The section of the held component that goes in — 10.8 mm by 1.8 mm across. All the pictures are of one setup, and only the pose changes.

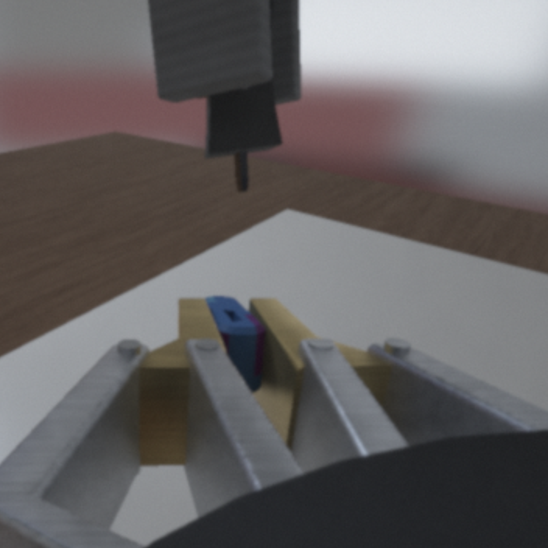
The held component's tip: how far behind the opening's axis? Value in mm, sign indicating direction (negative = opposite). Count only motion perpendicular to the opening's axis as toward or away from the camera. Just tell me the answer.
1.9
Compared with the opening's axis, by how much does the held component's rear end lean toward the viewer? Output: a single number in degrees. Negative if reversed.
2
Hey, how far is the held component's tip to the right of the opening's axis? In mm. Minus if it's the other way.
0.8
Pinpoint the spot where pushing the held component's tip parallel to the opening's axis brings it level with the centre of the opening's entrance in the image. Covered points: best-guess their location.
[235, 313]

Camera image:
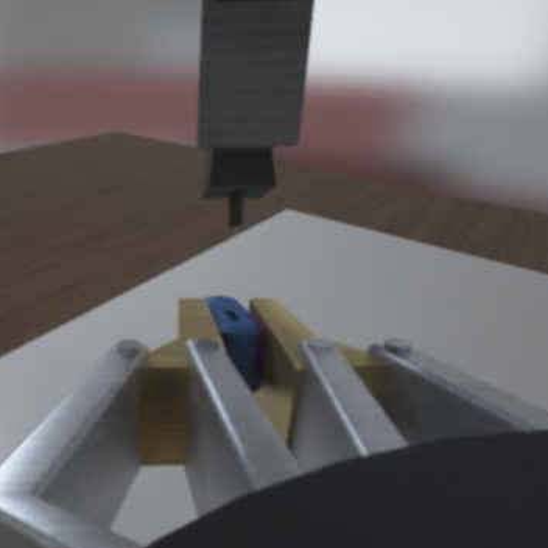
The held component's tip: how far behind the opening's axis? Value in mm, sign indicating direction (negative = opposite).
6.5
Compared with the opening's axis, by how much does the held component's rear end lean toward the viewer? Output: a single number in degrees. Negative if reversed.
-11
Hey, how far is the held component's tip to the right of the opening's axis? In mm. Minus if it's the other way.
-0.4
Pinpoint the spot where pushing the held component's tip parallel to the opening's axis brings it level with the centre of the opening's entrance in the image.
[231, 309]

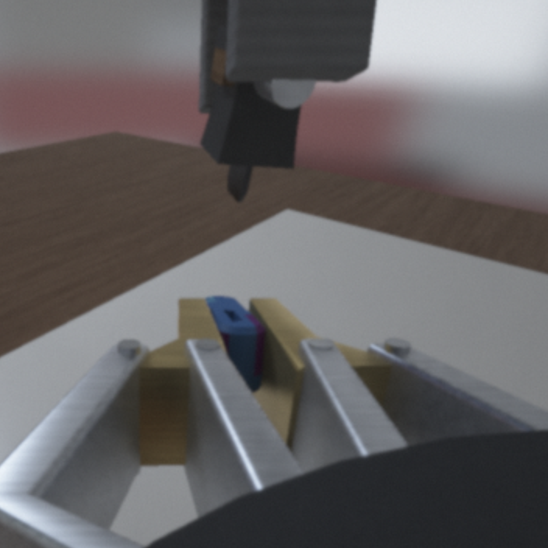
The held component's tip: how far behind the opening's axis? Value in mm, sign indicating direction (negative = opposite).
-5.4
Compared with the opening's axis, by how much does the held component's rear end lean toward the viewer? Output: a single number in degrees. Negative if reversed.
17
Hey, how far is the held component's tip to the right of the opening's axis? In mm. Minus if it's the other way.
-0.9
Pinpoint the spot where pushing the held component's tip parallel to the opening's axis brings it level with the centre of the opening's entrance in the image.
[228, 320]

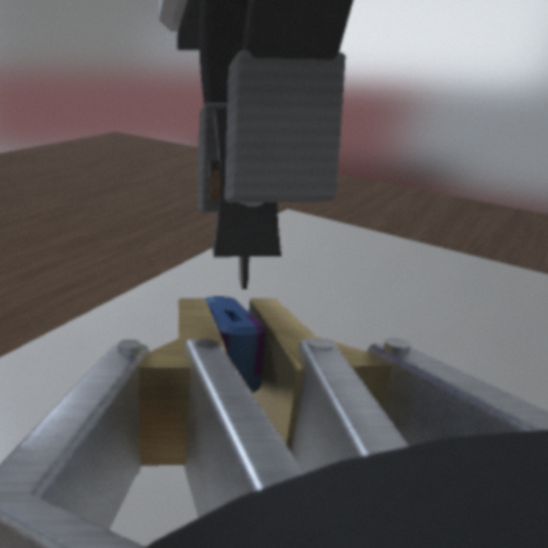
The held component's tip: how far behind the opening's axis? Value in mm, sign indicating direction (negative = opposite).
5.5
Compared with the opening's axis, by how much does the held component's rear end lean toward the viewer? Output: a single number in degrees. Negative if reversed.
1
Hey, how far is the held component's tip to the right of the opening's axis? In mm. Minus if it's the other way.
2.2
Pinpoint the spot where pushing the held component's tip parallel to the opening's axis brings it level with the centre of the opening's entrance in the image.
[241, 310]

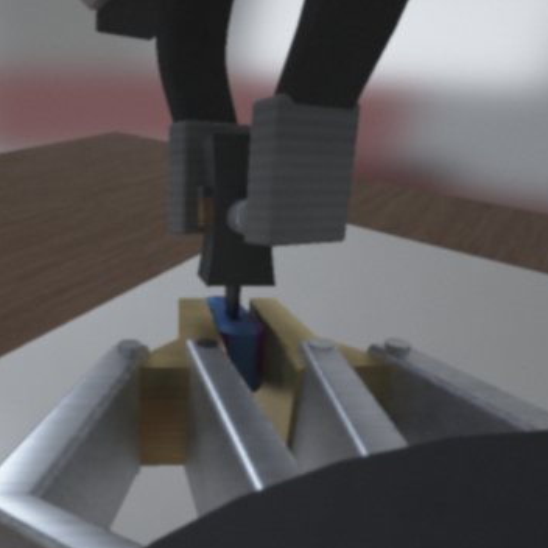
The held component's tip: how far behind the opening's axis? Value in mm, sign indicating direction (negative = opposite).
-0.1
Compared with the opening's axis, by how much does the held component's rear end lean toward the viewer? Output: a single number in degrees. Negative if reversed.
0
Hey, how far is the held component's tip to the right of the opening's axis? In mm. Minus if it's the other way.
-0.3
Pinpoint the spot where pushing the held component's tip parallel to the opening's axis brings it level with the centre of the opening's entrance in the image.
[231, 315]

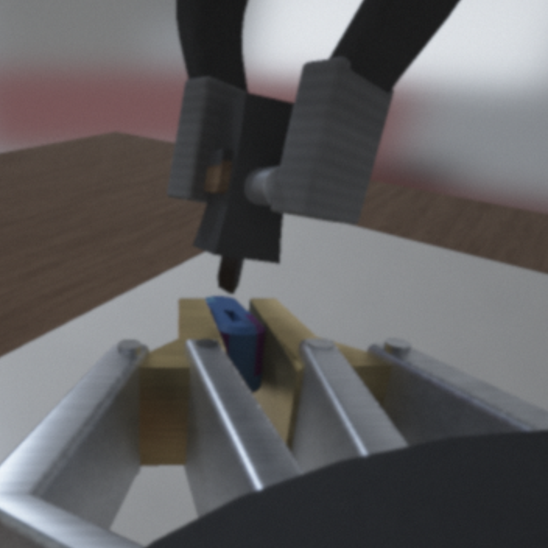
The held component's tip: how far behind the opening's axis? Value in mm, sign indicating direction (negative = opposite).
-3.0
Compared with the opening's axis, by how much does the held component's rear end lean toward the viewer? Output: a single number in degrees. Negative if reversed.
-2
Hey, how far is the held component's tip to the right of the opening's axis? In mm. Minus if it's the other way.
-1.9
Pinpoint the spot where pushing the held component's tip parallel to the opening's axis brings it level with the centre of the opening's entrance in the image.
[225, 318]
